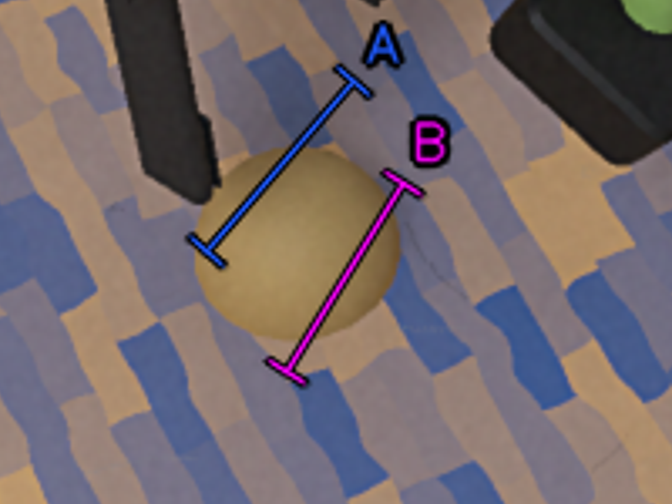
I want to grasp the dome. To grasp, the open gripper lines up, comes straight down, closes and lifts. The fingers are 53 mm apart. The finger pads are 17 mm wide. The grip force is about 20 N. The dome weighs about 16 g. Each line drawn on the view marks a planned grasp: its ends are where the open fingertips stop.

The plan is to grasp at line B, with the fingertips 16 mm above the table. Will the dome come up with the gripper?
No.
